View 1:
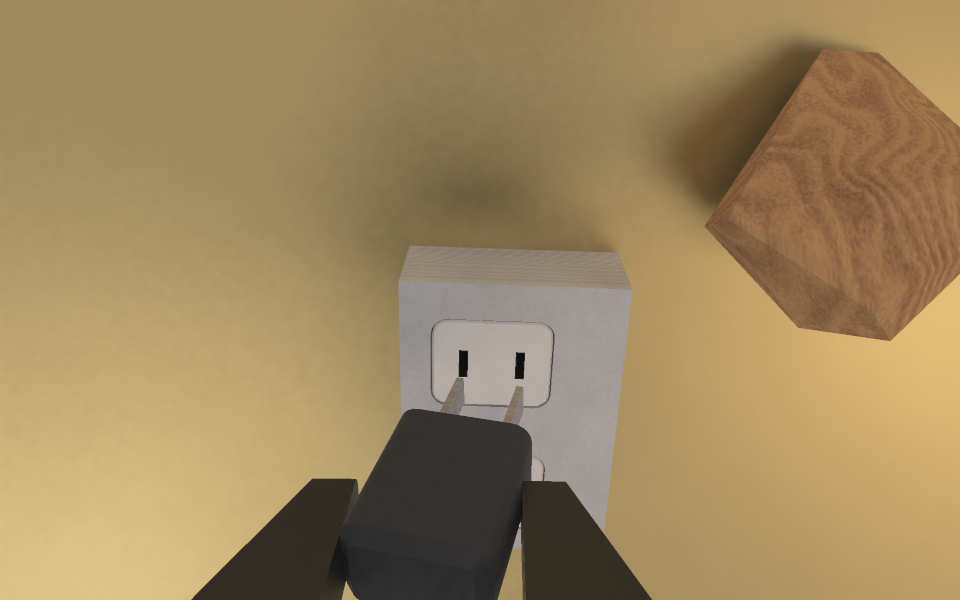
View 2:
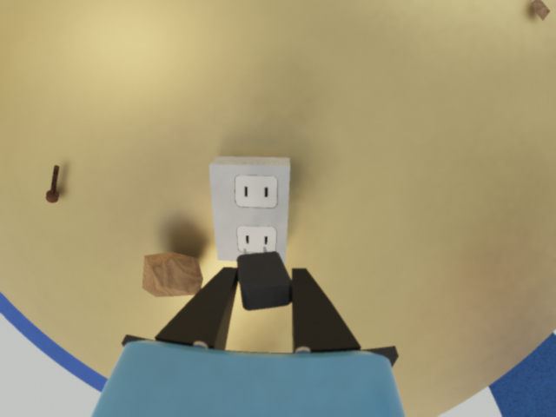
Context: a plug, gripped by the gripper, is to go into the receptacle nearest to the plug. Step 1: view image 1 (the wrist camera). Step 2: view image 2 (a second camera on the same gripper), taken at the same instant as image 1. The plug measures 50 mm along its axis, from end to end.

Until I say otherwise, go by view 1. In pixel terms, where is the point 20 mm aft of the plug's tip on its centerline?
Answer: x=463, y=457
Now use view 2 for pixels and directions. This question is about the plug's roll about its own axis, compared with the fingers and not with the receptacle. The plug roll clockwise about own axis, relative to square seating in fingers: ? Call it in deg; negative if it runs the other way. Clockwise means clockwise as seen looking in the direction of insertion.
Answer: -1
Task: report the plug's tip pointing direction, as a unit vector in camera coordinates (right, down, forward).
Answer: [-0.21, -0.30, 0.93]
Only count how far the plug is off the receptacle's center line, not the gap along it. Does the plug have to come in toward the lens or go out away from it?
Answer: in
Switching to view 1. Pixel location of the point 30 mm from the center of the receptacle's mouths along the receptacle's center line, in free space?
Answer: x=489, y=442
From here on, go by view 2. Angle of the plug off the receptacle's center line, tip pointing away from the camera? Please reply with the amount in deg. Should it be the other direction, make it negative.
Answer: 9
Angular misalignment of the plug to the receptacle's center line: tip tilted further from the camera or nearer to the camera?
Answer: Further
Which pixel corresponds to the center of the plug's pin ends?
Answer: x=254, y=251
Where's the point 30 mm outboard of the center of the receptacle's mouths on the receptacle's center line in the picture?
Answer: x=251, y=266
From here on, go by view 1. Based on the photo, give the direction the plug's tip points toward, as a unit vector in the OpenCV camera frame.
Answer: [0.26, -0.50, 0.83]
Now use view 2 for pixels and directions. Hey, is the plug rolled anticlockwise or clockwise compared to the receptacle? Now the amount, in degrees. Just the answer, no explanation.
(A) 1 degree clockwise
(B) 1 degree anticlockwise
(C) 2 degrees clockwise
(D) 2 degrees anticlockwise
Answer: D
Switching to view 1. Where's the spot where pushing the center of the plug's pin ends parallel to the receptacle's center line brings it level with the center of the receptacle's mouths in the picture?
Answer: x=491, y=362
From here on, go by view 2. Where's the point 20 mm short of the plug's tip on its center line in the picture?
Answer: x=259, y=267
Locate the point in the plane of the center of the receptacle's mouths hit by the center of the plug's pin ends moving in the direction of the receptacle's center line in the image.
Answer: x=256, y=240
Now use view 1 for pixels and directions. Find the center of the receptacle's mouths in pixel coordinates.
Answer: x=491, y=364
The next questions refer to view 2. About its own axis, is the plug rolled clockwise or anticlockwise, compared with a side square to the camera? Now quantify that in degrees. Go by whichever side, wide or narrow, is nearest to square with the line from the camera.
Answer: 11 degrees clockwise
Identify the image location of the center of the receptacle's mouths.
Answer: x=256, y=240
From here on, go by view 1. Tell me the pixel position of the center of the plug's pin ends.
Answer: x=490, y=393
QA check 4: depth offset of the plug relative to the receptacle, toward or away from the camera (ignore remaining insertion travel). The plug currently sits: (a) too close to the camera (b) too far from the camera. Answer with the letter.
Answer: a
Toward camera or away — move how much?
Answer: 0.6 mm away from the camera.
